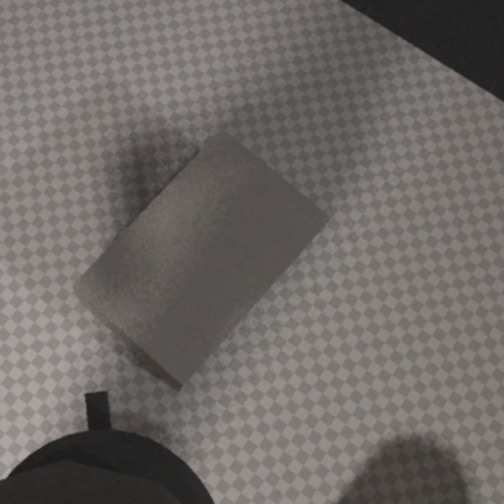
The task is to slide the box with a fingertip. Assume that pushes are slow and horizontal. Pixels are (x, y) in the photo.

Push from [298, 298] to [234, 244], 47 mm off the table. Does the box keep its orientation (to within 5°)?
No
